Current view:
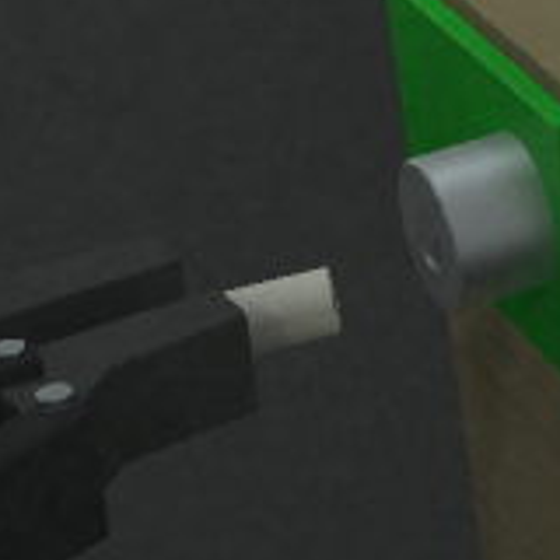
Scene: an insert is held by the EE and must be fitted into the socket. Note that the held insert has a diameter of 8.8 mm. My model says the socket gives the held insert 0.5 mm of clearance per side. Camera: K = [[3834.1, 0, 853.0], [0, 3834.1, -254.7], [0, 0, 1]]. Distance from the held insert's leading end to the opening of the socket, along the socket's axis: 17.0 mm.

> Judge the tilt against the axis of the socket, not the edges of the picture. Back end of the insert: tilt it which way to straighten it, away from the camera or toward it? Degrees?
Toward the camera, 18.2°

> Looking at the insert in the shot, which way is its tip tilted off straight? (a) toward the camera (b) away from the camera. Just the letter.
a

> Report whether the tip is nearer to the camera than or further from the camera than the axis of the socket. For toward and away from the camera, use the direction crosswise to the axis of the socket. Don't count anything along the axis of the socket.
Nearer

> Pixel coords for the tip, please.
(334, 299)

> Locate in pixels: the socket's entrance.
(427, 236)

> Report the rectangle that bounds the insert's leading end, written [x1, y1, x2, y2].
[326, 267, 341, 332]

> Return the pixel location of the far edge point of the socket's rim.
(418, 239)

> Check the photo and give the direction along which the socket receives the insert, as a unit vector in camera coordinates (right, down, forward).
[0.88, -0.23, 0.41]

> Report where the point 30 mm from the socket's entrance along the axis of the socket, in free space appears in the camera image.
(216, 301)

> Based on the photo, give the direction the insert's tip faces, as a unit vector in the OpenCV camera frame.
[0.97, -0.23, 0.10]

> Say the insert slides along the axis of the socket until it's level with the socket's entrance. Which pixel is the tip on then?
(454, 262)
